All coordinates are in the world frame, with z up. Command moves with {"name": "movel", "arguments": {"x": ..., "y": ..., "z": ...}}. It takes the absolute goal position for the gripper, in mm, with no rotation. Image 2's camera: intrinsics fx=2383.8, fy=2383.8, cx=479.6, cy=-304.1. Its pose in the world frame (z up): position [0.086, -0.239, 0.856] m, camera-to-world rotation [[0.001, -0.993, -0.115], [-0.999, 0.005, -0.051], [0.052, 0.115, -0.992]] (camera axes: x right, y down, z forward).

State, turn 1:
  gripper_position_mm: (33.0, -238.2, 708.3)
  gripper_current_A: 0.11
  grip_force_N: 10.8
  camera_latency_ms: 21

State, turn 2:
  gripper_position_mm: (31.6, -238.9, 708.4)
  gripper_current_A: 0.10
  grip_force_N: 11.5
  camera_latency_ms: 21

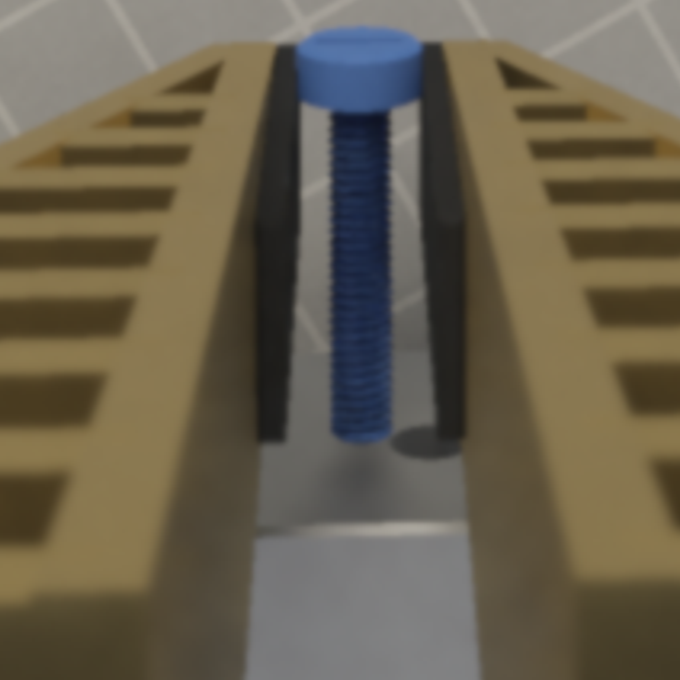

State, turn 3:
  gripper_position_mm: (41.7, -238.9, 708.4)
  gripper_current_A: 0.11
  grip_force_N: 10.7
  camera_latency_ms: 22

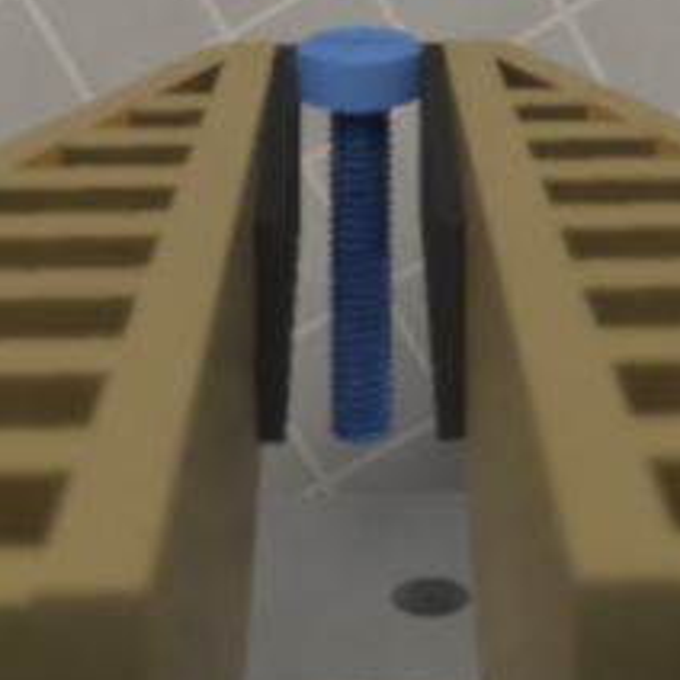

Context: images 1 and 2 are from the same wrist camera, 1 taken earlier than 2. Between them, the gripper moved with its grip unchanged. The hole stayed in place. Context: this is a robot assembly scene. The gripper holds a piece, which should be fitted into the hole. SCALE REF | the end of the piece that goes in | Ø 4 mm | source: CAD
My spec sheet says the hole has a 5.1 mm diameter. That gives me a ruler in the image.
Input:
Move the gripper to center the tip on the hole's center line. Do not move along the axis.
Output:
{"name": "movel", "arguments": {"x": 41.7, "y": -243.2, "z": 707.3}}
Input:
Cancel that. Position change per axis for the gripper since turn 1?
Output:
(8.7, -0.7, 0.1)
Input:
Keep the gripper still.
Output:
{"name": "movel", "arguments": {"x": 41.7, "y": -238.9, "z": 708.4}}
